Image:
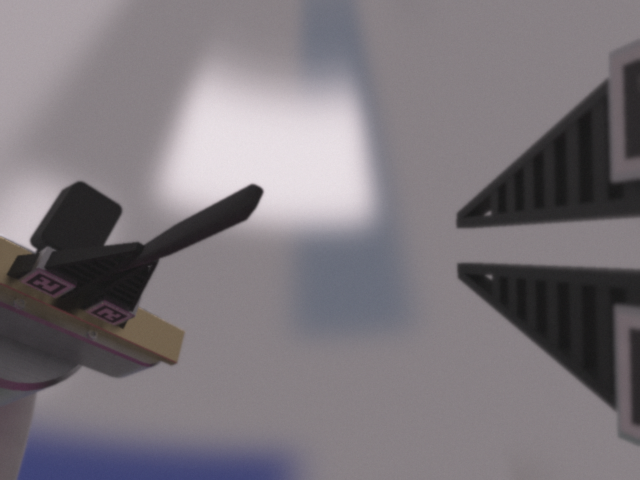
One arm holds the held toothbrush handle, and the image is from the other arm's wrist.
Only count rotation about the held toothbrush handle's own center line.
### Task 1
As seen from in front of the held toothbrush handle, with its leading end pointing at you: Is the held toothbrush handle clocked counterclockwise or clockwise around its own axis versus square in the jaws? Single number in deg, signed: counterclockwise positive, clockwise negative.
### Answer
-6.4
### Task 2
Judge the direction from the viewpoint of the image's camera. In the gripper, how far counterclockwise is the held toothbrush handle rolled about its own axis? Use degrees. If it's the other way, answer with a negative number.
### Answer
-6.4
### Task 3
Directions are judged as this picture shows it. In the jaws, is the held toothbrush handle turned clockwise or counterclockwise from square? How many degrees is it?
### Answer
Clockwise, 6.4°
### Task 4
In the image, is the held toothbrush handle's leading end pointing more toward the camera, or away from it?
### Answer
Toward
